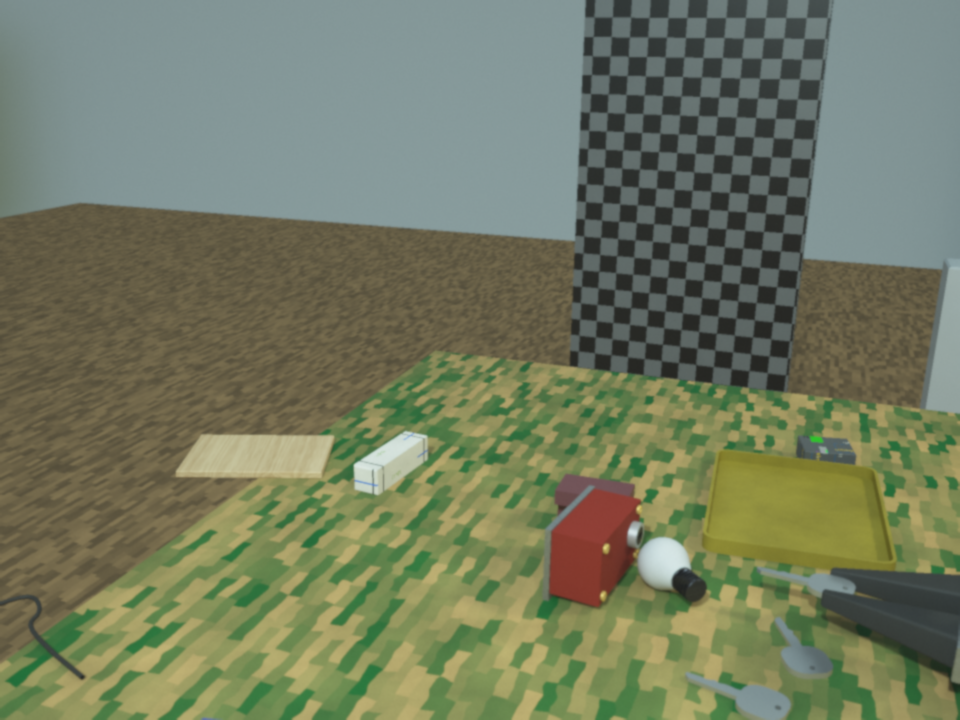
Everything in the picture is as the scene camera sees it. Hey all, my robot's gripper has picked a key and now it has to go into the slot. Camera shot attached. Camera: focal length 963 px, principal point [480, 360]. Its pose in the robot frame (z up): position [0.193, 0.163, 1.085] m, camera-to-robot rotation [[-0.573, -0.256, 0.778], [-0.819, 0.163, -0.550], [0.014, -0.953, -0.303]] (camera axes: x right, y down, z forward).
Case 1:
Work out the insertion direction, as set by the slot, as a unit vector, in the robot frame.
[0.89, 0.45, 0.00]

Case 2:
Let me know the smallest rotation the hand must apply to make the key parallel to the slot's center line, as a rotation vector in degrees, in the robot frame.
[0, 0, 0]

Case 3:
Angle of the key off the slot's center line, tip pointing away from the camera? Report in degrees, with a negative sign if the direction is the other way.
0.0

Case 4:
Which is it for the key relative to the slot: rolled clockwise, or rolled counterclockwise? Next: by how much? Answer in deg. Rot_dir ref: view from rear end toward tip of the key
Hard to tell from this view: somewhere between 30.0° clockwise and 13.0° counterclockwise. A closer look or another angle would help.

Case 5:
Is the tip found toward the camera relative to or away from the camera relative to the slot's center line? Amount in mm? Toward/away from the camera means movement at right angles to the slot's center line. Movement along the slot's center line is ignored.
Can't tell exactly from this view: probably between 4.0 mm toward and 7.0 mm away. A closer look or another angle would help.

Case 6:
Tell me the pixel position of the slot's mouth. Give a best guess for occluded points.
[639, 535]

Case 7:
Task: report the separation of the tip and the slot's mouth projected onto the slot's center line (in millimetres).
79.8 mm

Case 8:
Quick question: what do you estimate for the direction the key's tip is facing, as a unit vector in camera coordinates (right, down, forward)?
[-0.88, -0.15, 0.45]

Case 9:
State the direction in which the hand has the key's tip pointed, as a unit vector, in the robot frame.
[0.89, 0.45, 0.00]

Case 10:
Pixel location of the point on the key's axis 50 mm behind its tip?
[838, 589]

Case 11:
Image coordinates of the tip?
[757, 569]

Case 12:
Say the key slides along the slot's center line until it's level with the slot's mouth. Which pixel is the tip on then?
[639, 539]
